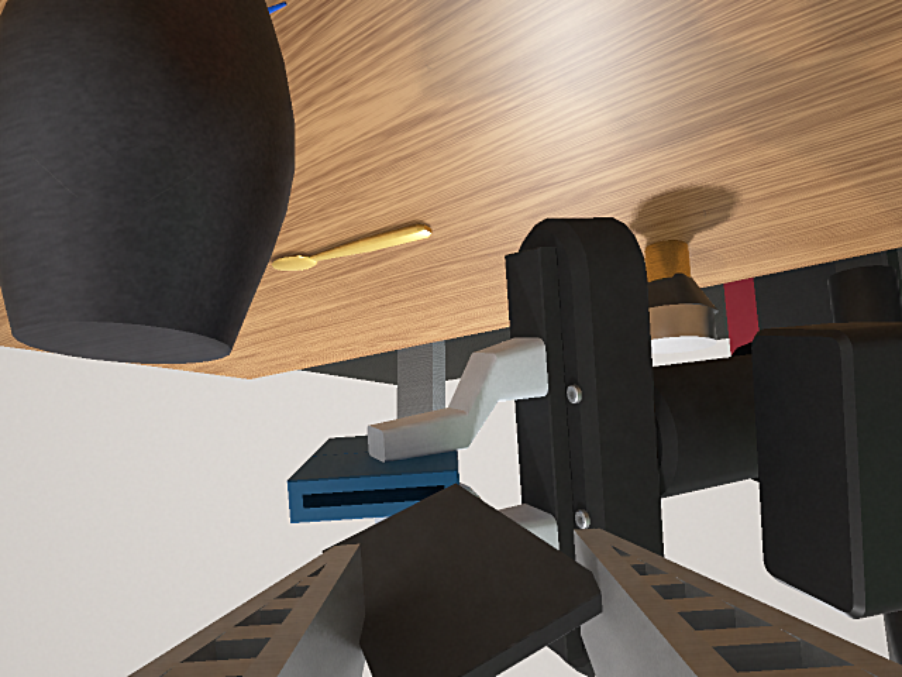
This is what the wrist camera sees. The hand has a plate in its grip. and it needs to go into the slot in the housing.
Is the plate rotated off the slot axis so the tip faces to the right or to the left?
Left

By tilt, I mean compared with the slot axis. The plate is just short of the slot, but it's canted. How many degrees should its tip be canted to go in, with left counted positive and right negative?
-16°

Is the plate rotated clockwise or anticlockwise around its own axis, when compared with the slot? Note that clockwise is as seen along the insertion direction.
Anticlockwise

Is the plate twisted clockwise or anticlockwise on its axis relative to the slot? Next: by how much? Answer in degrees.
19° anticlockwise

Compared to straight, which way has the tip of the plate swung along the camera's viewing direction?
Away from the camera

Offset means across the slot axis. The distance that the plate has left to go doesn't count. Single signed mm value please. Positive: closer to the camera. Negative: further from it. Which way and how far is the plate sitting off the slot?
-1.0

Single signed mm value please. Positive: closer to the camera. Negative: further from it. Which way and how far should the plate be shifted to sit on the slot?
1.0

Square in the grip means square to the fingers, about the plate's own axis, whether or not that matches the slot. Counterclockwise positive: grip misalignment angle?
+19°

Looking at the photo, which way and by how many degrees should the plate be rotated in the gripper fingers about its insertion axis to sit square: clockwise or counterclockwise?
clockwise, 19°

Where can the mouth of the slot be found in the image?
(373, 496)

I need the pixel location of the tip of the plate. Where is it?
(392, 521)

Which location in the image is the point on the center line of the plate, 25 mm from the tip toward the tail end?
(422, 556)

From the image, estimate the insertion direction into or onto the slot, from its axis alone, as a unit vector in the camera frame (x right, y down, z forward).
[0.02, -0.04, 1.00]

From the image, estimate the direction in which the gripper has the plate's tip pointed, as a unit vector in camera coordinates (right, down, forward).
[-0.28, 0.00, 0.96]

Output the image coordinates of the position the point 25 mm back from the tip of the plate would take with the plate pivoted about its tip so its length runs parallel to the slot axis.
(381, 562)

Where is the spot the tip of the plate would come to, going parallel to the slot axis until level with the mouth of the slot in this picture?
(396, 509)
